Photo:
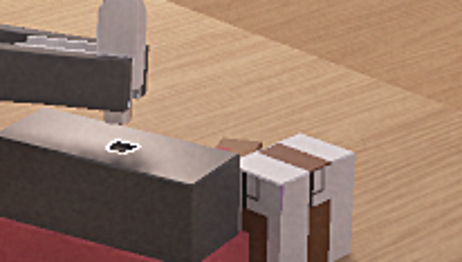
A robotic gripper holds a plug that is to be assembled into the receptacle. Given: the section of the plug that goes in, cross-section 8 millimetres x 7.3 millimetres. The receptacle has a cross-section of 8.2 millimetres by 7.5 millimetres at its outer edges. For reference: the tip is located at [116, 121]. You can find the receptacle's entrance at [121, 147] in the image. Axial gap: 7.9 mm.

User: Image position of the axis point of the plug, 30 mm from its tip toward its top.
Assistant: [121, 31]

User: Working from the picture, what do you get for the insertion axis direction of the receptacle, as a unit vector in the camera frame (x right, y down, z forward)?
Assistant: [-0.04, 0.94, 0.35]

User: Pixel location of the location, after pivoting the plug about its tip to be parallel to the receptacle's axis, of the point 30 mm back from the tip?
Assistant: [116, 34]

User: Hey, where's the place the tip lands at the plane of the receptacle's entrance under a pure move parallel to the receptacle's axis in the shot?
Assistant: [116, 144]

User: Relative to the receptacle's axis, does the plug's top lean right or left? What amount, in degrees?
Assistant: right, 3 deg

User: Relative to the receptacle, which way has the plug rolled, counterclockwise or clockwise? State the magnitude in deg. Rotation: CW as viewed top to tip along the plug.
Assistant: Can't tell exactly from this view: probably between 10 deg clockwise and 33 deg counterclockwise. A closer look or another angle would help.

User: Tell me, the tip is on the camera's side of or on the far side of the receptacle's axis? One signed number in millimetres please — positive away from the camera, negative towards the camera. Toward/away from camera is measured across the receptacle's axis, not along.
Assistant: 2.4
